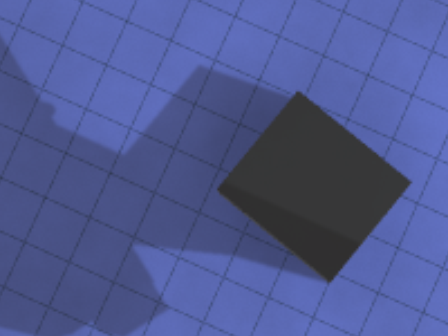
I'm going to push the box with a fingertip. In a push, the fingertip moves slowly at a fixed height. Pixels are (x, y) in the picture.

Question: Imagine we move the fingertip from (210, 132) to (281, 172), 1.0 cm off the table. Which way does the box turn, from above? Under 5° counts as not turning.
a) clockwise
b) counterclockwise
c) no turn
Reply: c
